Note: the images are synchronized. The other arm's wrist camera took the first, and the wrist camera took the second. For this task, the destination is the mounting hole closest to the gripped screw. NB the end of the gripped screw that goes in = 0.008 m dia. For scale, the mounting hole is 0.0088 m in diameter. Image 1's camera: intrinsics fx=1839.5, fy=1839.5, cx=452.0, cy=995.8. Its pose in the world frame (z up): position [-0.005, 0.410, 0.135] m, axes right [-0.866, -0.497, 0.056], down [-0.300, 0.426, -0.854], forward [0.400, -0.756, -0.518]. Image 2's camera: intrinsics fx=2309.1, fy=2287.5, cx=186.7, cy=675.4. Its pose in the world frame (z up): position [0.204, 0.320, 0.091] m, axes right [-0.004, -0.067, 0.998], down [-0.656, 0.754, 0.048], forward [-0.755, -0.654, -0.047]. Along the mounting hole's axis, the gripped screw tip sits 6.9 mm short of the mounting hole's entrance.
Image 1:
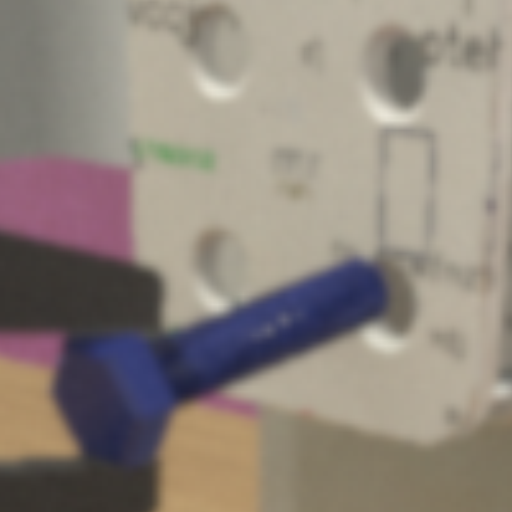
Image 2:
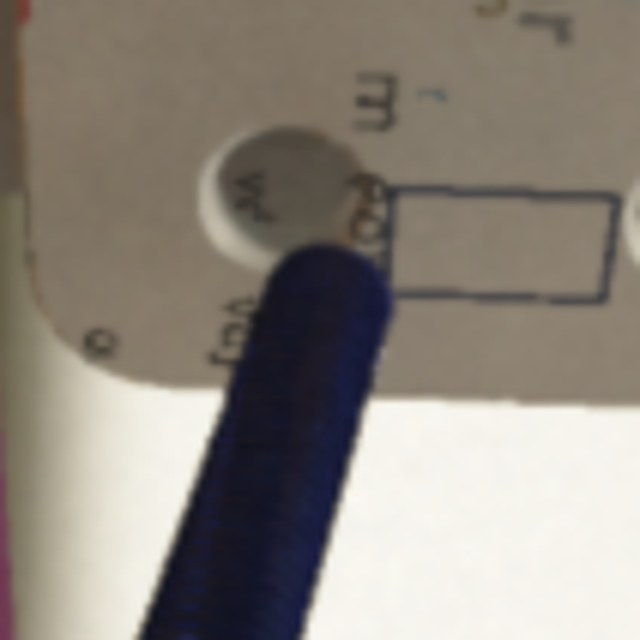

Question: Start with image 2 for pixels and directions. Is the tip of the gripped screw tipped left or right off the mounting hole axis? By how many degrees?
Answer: right, 8 deg
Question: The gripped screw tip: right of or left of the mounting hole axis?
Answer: right
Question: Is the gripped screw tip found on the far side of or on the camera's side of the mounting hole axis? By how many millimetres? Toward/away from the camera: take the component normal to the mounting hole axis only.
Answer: far side, 2.3 mm
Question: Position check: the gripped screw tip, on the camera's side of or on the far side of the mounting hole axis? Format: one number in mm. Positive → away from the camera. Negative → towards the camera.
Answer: 2.3
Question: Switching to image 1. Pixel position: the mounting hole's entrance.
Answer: [385, 305]
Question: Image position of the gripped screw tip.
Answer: [365, 290]
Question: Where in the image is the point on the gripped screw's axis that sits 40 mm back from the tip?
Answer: [125, 391]
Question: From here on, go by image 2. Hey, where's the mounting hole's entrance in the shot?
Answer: [284, 200]
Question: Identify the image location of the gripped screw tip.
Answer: [329, 297]
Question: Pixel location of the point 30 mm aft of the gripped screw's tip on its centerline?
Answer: [227, 618]
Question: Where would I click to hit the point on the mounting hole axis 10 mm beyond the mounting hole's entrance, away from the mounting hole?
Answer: [278, 290]
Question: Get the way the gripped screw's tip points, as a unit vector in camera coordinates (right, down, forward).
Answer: [0.21, -0.65, 0.73]
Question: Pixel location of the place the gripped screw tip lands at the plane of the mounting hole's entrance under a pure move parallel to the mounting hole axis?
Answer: [331, 236]
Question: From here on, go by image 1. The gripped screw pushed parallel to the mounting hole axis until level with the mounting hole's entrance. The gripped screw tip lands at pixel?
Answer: [401, 283]
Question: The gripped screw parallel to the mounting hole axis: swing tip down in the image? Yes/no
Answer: yes
